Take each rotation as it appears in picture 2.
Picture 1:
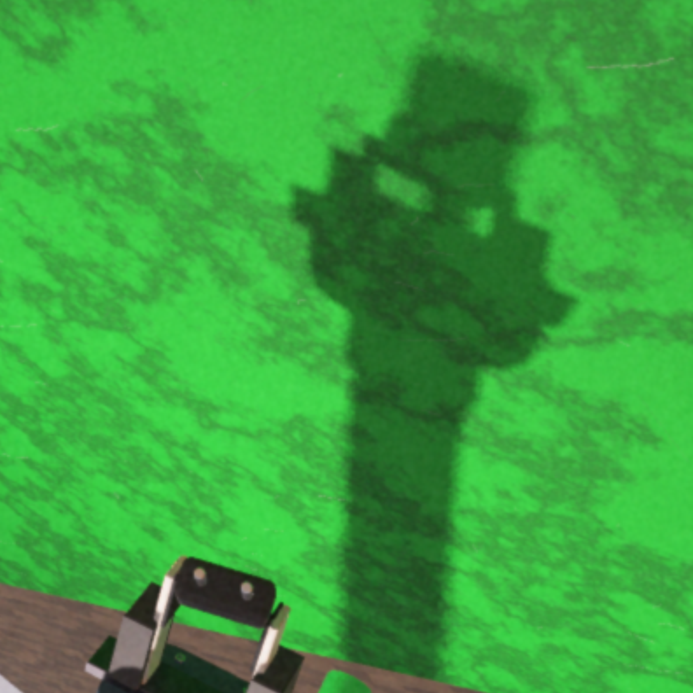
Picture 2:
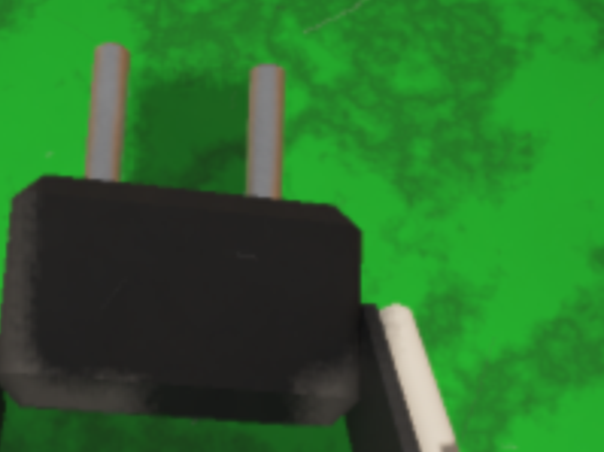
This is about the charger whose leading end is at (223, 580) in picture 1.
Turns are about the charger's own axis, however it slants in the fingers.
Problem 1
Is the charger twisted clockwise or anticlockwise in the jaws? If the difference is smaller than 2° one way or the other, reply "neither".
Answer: clockwise
